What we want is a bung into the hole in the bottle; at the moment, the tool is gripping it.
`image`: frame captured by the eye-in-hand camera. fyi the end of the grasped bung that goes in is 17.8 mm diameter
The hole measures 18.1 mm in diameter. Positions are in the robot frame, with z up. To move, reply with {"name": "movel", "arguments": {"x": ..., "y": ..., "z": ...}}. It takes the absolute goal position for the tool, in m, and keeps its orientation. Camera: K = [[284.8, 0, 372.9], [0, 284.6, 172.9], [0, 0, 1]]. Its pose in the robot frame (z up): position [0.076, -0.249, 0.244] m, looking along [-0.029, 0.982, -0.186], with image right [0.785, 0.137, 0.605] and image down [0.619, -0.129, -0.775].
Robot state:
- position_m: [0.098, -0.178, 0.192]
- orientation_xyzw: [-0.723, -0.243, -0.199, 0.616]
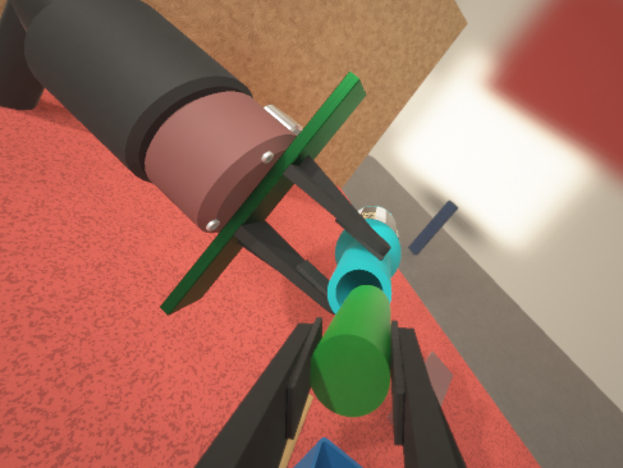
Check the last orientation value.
[-0.723, -0.243, -0.199, 0.616]
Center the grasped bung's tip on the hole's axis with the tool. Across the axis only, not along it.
{"name": "movel", "arguments": {"x": 0.095, "y": -0.178, "z": 0.190}}
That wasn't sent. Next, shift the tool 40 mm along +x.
{"name": "movel", "arguments": {"x": 0.138, "y": -0.178, "z": 0.192}}
